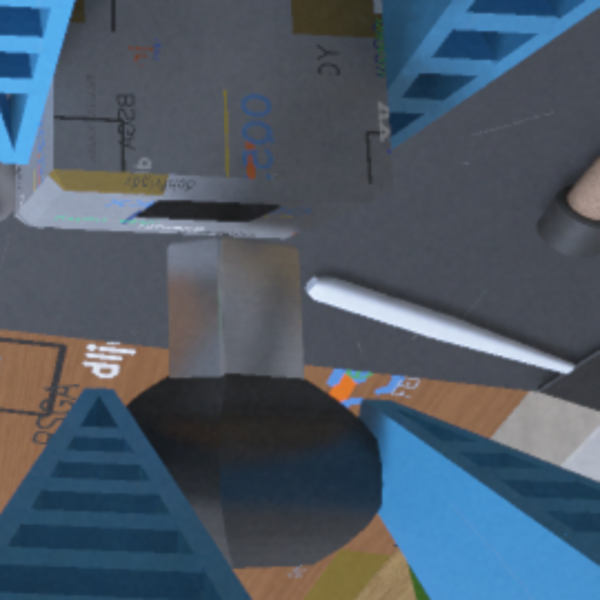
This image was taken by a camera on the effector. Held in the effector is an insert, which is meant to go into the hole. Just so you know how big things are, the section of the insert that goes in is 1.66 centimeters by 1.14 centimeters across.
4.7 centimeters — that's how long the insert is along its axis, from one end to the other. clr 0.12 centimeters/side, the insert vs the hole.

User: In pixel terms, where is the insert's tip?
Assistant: x=232, y=245

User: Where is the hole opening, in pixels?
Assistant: x=205, y=211

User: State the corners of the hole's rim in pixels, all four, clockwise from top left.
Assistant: x=132, y=217, x=158, y=198, x=285, y=204, x=248, y=223

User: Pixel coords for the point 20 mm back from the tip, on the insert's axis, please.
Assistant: x=236, y=376

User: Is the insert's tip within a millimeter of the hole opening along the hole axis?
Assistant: no

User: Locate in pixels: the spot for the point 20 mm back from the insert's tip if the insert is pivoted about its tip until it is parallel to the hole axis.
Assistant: x=236, y=376

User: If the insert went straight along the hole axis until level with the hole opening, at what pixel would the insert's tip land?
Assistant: x=231, y=214

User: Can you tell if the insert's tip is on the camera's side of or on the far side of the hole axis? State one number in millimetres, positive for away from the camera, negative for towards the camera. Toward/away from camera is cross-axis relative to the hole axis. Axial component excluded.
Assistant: 3

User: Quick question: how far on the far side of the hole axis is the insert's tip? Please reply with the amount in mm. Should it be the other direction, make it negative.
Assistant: 3

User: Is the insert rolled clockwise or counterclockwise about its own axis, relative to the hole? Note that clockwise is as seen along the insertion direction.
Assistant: clockwise

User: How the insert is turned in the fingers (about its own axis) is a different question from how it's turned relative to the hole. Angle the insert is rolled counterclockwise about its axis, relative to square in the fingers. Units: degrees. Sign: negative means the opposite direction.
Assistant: -27
